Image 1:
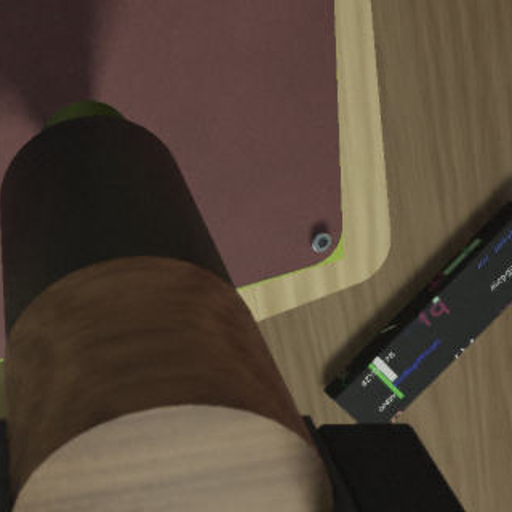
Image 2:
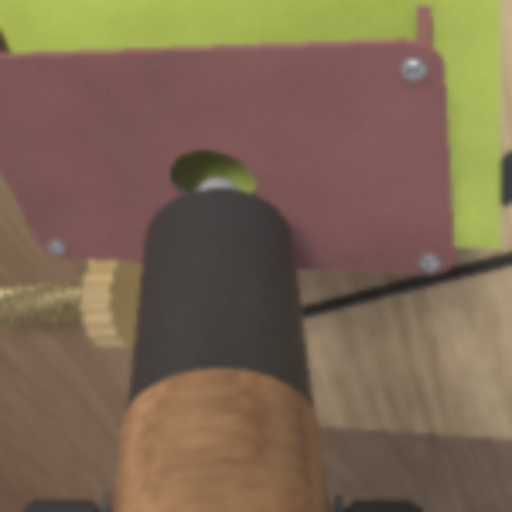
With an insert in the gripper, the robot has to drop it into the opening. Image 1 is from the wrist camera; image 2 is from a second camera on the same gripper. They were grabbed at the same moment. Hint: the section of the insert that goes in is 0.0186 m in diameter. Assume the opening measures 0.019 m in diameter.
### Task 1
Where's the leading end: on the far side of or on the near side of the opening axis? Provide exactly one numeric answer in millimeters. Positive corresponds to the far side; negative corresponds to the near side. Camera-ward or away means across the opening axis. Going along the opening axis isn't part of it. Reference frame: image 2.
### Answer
-0.3
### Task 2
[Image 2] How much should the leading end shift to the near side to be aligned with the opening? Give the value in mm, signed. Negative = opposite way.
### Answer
-0.3
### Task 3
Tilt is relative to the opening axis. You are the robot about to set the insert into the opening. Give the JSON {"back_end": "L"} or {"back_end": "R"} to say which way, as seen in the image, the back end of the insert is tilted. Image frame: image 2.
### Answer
{"back_end": "R"}
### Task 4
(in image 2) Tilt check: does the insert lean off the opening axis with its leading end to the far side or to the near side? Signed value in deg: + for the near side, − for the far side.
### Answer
-12
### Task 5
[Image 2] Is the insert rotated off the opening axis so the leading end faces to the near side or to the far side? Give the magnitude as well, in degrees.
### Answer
far side, 12 deg
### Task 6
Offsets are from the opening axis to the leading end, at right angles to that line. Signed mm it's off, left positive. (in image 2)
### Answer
-1.8 mm
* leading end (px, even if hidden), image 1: [80, 157]
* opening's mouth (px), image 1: [85, 152]
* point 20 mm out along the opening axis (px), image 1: [124, 185]
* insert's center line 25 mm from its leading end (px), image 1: [98, 230]
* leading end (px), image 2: [218, 193]
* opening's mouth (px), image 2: [212, 180]
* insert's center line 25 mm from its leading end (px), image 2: [219, 281]
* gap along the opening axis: 3.1 mm
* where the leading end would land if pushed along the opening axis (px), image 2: [221, 182]
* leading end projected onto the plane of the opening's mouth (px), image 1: [75, 152]
